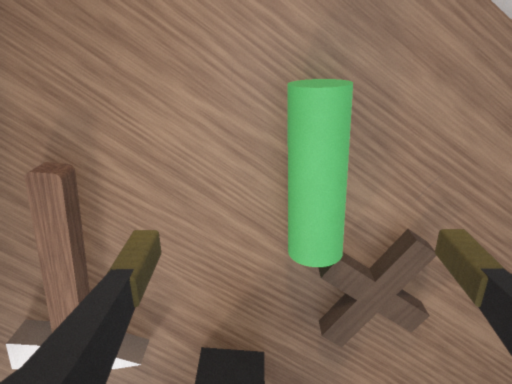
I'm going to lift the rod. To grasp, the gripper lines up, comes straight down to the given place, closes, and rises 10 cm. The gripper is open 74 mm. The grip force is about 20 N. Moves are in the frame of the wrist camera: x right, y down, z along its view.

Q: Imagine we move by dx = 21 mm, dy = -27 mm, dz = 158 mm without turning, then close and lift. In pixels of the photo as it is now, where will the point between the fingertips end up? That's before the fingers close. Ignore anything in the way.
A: (302, 172)

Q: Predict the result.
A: It's held firmly, and lifts cleanly.

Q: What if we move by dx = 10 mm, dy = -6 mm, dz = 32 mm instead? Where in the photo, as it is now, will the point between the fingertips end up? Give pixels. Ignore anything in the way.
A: (317, 212)

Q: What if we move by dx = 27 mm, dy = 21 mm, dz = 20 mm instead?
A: (374, 299)
